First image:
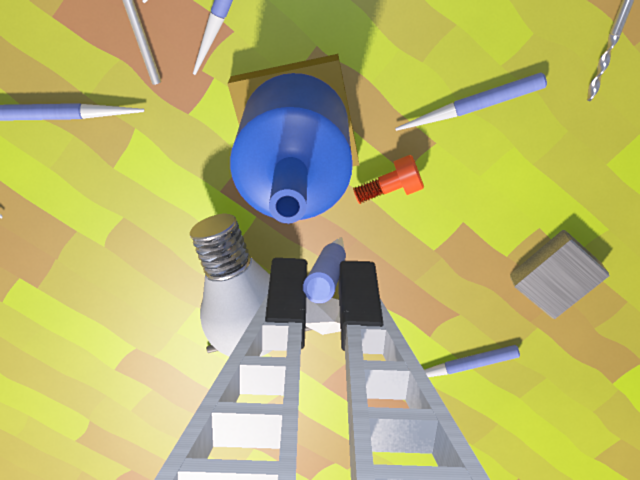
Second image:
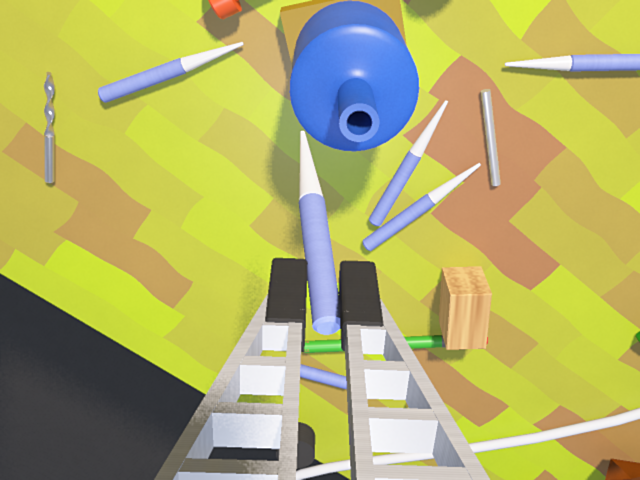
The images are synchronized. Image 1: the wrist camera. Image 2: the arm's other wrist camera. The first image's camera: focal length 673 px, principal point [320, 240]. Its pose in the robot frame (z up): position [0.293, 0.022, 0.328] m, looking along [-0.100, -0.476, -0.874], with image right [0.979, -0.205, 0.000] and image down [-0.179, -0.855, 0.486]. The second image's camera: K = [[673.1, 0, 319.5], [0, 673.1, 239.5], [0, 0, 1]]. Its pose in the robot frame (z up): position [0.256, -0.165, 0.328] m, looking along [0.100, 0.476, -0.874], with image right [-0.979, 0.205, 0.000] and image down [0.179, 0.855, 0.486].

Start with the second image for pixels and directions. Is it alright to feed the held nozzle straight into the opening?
No. Swing the held nozzle's back end 5° left and 20° closer to the camera, pivoting on its tip. Move the held nozzle 19.2 mm right and 4.4 mm farther from the camera. Then push it straight in.

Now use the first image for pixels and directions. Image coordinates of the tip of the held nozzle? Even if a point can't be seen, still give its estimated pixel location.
[340, 238]

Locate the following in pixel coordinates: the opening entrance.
[287, 206]

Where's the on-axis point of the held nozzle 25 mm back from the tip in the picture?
[335, 251]

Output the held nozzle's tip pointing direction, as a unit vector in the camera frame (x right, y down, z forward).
[0.10, -0.16, 0.98]

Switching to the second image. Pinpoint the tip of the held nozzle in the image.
[302, 132]

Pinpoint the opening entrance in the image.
[359, 122]

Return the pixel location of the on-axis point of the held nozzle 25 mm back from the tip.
[309, 186]

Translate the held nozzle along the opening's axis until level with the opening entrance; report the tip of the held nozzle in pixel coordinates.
[303, 113]

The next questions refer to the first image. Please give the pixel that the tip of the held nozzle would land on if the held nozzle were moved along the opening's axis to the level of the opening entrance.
[339, 214]

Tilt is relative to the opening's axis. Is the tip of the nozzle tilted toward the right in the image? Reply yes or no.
yes
